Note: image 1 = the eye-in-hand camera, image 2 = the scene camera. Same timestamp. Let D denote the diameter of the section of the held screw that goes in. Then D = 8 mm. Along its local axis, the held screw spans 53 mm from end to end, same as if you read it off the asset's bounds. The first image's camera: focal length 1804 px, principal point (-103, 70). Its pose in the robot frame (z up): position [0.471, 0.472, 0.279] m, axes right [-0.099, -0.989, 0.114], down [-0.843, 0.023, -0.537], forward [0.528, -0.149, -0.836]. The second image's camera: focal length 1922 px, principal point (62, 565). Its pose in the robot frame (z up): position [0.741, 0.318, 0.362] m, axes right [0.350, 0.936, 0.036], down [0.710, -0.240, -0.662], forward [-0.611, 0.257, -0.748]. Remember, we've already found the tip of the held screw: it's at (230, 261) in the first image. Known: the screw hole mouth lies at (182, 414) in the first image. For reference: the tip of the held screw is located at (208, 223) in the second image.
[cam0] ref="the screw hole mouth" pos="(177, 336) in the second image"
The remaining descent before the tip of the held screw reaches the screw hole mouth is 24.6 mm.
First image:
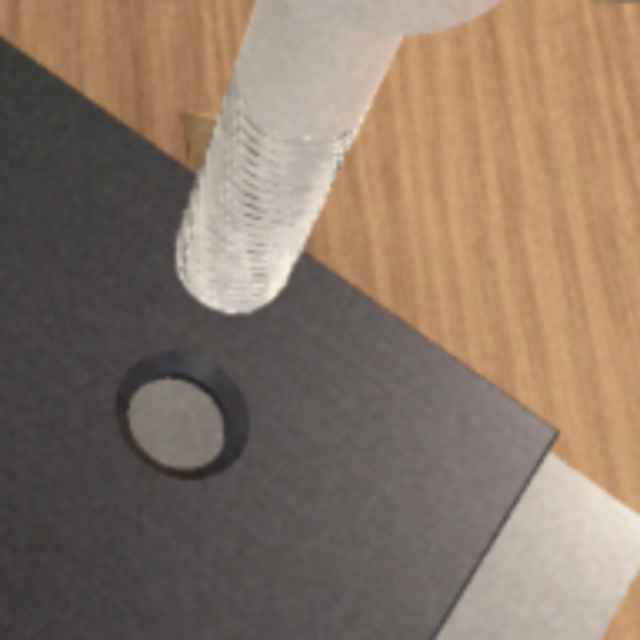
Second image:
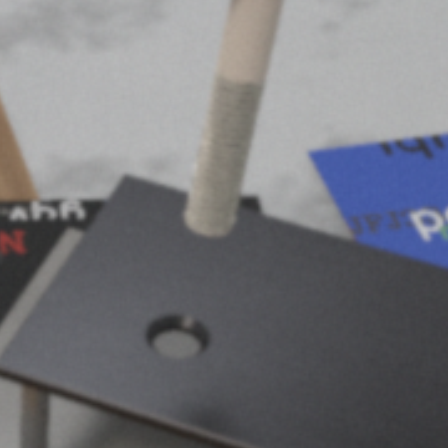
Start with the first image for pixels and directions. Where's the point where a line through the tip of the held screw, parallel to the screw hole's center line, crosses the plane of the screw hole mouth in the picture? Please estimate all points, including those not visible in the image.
(148, 397)
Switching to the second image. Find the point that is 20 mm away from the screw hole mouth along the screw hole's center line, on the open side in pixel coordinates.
(187, 242)
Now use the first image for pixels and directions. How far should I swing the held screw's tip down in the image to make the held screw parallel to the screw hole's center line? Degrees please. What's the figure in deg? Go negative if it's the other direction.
4.3
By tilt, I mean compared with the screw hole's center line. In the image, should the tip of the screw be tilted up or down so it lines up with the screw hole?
down
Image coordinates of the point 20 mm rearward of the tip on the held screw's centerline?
(282, 133)
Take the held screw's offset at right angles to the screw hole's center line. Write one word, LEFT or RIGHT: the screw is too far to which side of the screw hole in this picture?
LEFT
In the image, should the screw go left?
No
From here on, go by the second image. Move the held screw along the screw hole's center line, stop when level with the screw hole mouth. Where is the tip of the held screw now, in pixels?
(195, 338)
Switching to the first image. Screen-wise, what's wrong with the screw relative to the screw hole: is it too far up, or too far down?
It's too far up on the screen.
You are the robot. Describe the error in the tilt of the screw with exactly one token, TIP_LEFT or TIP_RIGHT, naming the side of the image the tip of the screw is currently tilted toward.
TIP_RIGHT
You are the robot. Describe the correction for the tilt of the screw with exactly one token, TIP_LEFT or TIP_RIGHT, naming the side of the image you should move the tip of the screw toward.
TIP_LEFT
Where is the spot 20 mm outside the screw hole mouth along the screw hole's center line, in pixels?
(251, 308)
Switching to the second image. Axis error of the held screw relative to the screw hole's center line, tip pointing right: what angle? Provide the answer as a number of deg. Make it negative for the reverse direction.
-4.9
